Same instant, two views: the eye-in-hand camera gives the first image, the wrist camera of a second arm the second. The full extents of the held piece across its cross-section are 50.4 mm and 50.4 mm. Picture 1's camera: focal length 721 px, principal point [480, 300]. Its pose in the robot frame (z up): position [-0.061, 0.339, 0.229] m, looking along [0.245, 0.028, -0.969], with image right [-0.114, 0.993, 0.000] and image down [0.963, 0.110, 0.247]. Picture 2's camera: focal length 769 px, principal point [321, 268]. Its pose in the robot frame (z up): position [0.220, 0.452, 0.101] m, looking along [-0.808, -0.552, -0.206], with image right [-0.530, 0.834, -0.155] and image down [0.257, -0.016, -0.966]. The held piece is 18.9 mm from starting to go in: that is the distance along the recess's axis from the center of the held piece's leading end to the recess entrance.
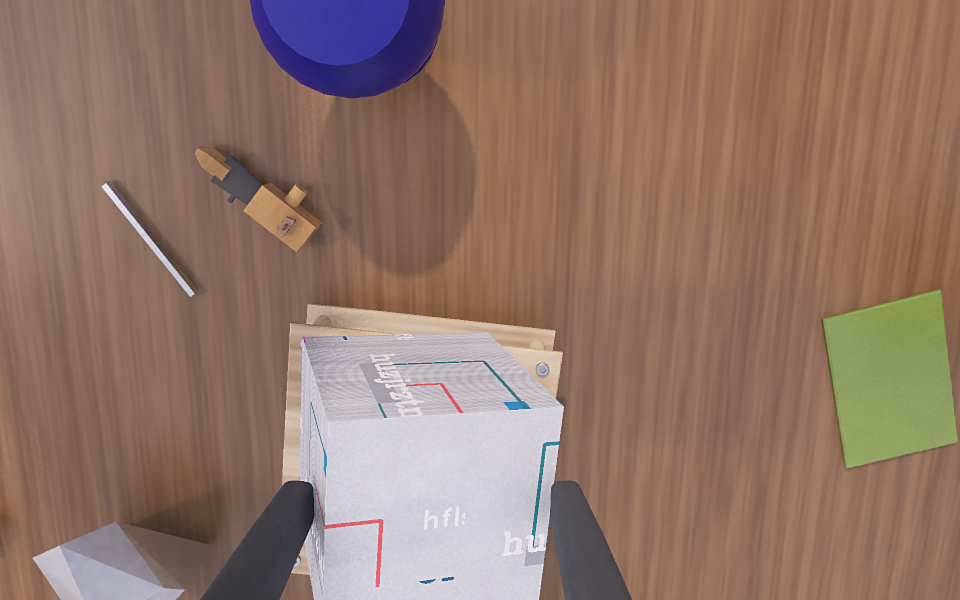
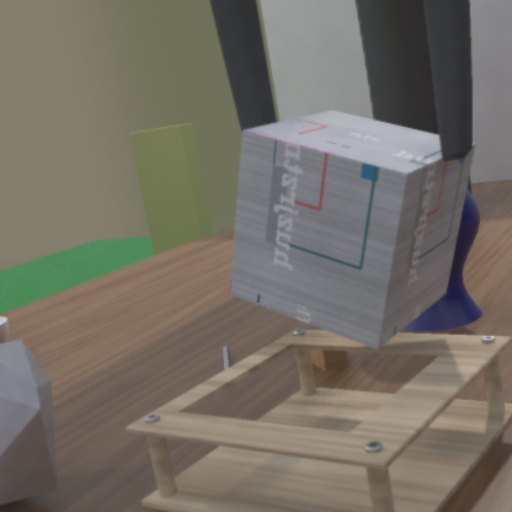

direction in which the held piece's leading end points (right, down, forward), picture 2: [-0.12, 0.92, 0.39]
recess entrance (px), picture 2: [315, 380]
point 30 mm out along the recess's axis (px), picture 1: [390, 523]
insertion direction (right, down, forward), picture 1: [0.00, -0.25, 0.97]
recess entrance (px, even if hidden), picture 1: [402, 471]
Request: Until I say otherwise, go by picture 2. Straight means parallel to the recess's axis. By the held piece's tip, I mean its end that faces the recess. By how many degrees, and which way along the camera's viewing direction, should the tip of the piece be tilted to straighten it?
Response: 12° toward the camera
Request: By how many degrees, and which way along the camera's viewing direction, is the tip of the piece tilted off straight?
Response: 12° away from the camera
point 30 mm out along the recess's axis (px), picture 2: [298, 281]
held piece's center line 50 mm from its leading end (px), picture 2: [364, 138]
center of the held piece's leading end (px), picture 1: [393, 420]
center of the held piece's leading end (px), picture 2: [342, 293]
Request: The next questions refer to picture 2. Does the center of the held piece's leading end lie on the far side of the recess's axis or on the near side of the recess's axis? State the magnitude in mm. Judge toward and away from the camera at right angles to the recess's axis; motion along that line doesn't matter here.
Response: far side, 22.3 mm
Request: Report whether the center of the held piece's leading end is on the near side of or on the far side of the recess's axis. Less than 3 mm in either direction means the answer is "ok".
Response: far side
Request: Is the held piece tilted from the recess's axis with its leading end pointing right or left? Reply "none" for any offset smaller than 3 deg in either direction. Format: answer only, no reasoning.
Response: left
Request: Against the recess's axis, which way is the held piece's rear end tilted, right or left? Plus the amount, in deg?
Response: right, 15 deg
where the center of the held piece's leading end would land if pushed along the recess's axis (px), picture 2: [350, 350]
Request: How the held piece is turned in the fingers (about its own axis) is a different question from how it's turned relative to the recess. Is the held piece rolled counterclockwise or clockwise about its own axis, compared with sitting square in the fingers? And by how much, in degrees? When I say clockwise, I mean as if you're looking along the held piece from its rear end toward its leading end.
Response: clockwise, 5 deg
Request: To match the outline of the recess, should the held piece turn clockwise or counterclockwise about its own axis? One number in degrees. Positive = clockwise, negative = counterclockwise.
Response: 2
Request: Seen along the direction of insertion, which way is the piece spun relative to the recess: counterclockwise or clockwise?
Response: It's spun counterclockwise.
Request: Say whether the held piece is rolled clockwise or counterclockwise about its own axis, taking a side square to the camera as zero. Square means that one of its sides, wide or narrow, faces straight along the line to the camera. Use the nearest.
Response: clockwise
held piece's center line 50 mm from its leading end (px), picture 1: [443, 521]
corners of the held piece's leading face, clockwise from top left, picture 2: [229, 293], [314, 250], [445, 293], [377, 350]
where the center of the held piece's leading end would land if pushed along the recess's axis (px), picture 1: [400, 394]
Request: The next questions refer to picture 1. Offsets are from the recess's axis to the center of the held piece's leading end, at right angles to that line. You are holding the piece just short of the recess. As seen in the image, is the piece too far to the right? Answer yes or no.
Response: No
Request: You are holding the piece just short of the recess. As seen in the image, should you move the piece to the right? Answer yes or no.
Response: Yes
